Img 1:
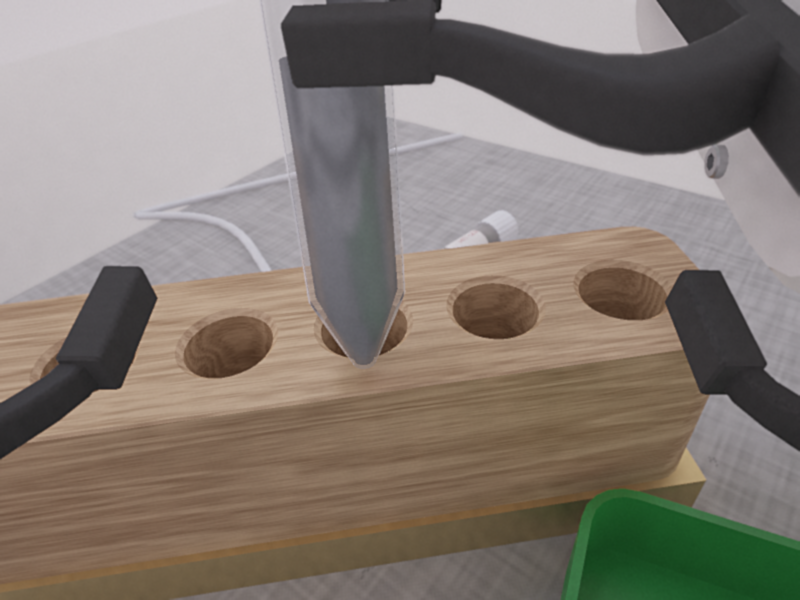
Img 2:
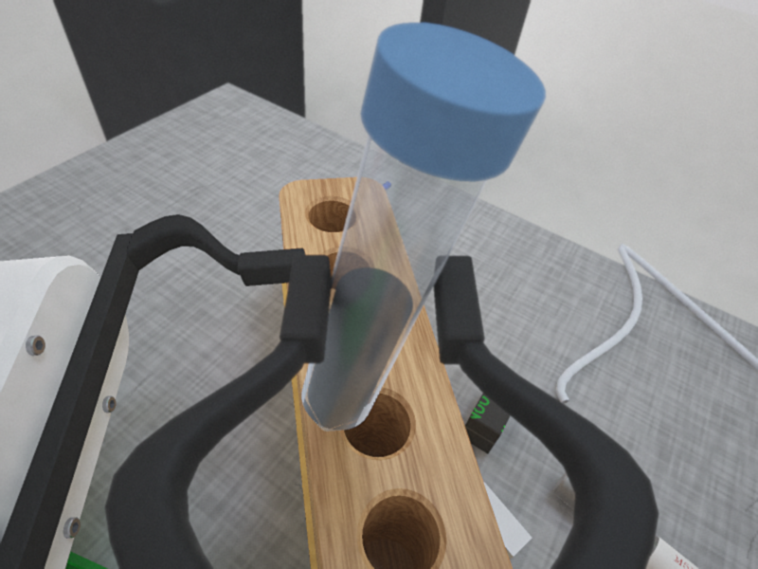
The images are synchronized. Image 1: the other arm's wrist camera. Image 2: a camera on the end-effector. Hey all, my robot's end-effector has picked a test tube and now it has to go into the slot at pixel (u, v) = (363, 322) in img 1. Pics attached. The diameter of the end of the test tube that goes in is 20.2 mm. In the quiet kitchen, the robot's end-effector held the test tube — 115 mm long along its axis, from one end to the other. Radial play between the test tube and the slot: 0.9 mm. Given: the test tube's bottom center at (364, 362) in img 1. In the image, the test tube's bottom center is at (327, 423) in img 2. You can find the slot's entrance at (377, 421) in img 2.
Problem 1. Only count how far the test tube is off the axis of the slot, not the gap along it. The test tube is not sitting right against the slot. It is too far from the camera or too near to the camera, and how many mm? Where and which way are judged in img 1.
Too near to the camera, by 16 mm.

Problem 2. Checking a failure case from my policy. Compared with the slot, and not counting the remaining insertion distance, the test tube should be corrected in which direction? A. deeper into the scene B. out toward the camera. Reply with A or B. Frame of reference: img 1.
A

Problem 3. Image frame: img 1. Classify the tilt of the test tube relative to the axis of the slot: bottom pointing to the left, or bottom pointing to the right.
Left

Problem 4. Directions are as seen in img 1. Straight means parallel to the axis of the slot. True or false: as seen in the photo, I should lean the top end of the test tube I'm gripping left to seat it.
True

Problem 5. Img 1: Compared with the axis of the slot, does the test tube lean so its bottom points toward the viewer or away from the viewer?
Toward
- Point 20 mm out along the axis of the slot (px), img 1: (354, 257)
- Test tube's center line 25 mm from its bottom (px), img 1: (353, 263)
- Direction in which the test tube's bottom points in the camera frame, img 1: [0.05, 0.85, 0.52]
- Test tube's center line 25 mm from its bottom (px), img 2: (341, 384)
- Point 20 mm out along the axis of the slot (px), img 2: (383, 391)
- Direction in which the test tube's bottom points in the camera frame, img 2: [-0.24, 0.64, 0.73]
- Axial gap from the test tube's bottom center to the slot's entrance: 3 mm
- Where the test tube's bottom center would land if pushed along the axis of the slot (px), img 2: (326, 427)
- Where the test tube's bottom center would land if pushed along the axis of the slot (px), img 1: (365, 370)

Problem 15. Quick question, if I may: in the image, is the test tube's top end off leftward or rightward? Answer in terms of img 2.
It is off 9° rightward.

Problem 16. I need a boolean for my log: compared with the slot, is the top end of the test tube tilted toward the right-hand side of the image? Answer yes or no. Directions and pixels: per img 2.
yes
